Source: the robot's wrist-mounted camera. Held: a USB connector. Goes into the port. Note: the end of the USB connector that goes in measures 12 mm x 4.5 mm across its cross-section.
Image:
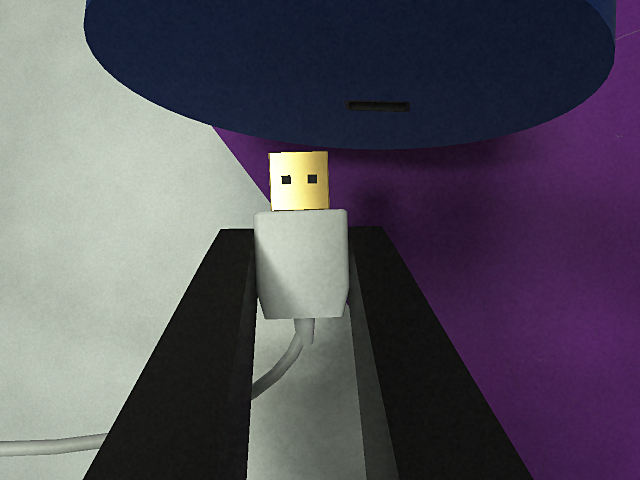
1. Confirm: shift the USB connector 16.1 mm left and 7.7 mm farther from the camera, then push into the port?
Not yet. That move goes the wrong way. Tilt the USB connector's rear end 6° left and 8° closer to the camera, pivoting on its tip. Turn it 8° counterclockwise, as seen from its rear end. Move the USB connector 16.1 mm right and 7.7 mm farther from the camera. Then push it straight in.
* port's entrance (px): (377, 106)
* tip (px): (298, 152)
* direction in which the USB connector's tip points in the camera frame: [-0.03, -1.00, -0.05]
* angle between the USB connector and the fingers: 58°
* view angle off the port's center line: 71°
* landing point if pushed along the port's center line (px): (303, 88)
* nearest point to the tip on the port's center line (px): (373, 166)
